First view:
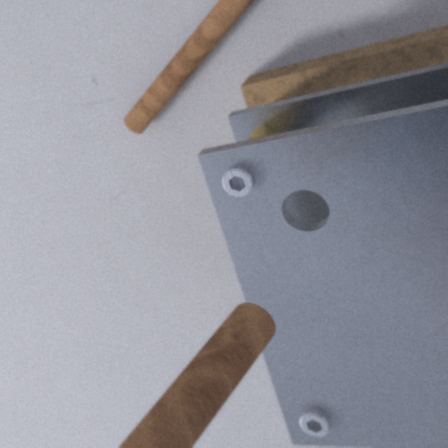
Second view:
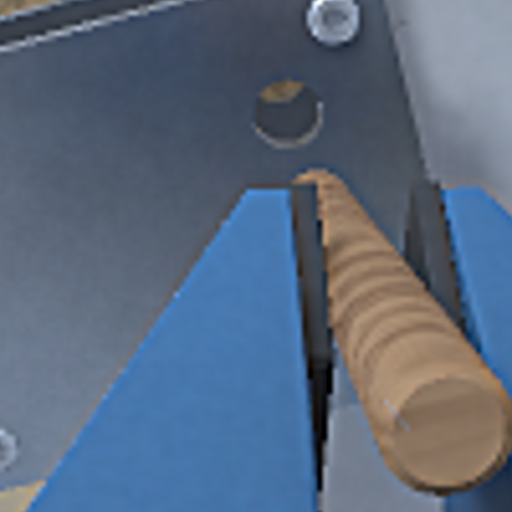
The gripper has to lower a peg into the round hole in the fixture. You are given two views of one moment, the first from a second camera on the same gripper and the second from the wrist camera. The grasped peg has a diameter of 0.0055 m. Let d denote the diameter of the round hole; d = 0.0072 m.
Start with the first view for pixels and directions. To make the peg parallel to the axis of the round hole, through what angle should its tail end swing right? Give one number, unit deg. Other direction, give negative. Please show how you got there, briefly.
Tip at (255, 320)
20 mm back along its center line: (179, 417)
If it were straight, that would be at (212, 425)
The difference has a component of 33.7 px left
At about 10.17 px/mm, that's 33.7 / 10.17 = 3.3 mm
Its tail end leans asin(3.3 / 20) = 9° that way, so its tip points right
Final answer: +9
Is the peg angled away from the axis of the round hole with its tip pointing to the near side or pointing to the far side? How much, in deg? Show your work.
Tip at (255, 320)
20 mm back along its center line: (179, 417)
If it were straight, that would be at (212, 425)
The difference has a component of 10.2 px to the far side
At about 7.08 px/mm, that's 10.2 / 7.08 = 1.4 mm
Its tail end leans asin(1.4 / 20) = 4° that way, so its tip points to the near side
Final answer: Near side, 4°
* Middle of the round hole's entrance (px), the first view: (305, 210)
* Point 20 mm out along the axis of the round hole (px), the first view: (280, 272)
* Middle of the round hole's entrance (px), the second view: (288, 114)
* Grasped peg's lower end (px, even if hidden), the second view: (316, 203)
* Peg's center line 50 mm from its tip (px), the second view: (384, 319)
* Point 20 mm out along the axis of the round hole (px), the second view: (303, 169)
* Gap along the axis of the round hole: 32.4 mm
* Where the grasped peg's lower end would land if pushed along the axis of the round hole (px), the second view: (289, 108)
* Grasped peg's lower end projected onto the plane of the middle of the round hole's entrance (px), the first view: (301, 209)
